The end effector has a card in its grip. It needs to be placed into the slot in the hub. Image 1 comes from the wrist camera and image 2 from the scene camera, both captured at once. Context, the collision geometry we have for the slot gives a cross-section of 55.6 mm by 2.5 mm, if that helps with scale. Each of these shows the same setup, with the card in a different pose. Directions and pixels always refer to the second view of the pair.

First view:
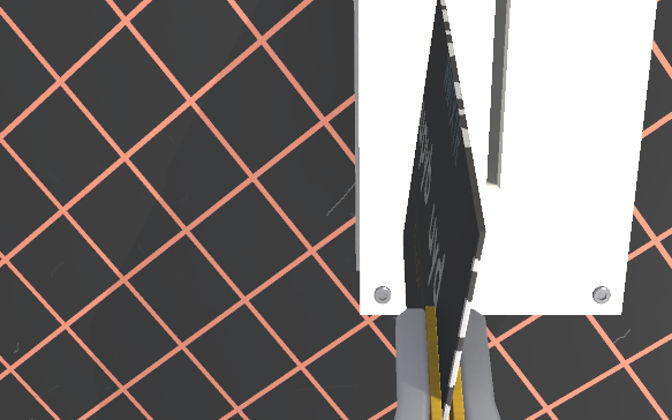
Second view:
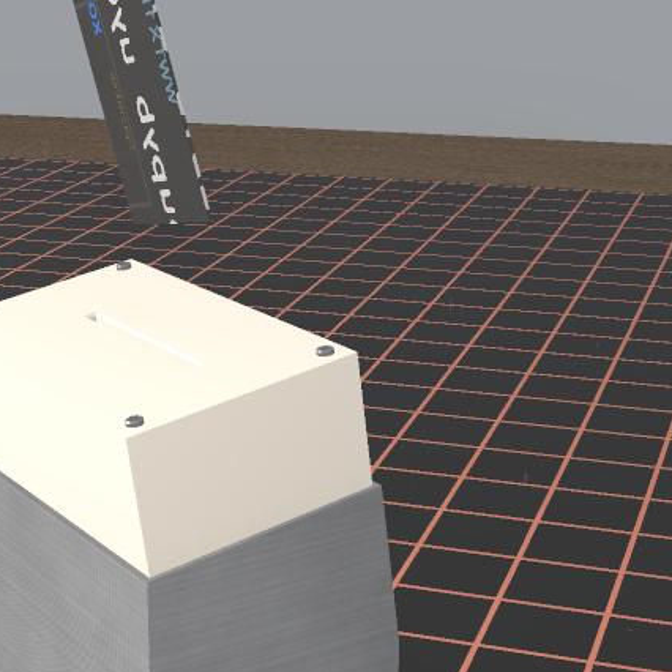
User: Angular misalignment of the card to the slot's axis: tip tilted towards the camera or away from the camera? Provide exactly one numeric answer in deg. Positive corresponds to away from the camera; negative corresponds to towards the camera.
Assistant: -12

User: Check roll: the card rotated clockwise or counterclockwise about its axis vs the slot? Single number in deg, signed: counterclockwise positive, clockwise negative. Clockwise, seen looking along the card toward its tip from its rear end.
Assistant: -6

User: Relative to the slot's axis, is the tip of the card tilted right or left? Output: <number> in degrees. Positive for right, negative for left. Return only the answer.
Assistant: +6

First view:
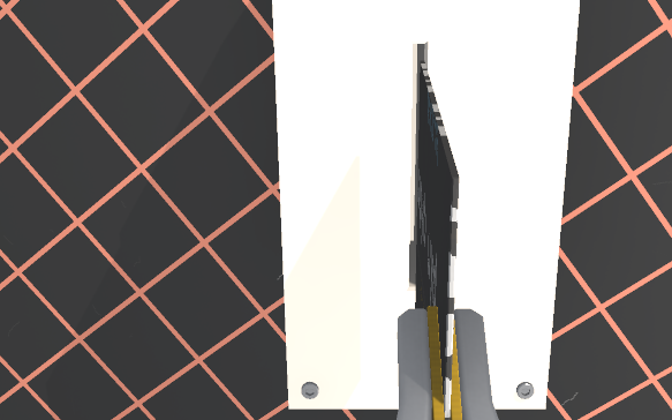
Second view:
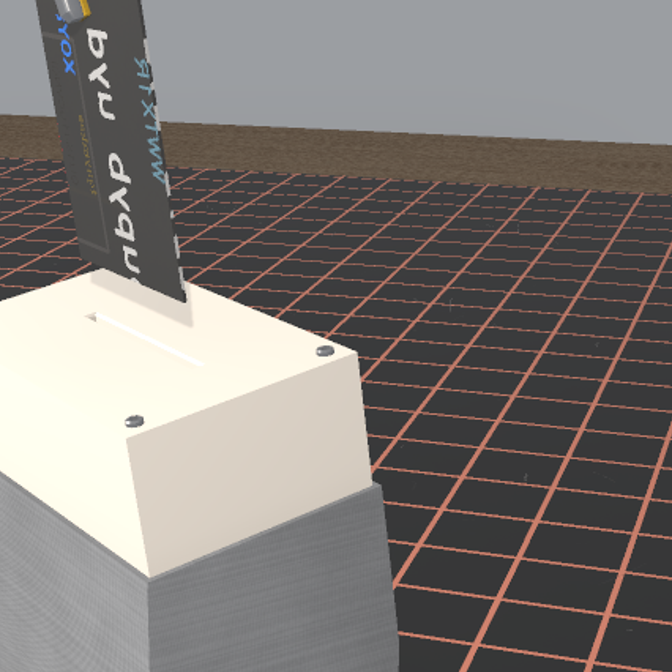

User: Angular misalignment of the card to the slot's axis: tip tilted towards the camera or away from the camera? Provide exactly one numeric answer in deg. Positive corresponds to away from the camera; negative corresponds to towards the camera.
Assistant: 0

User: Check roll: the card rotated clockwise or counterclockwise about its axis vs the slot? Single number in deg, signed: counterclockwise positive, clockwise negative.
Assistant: 0

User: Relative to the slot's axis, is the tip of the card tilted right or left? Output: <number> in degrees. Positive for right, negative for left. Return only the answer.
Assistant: 0
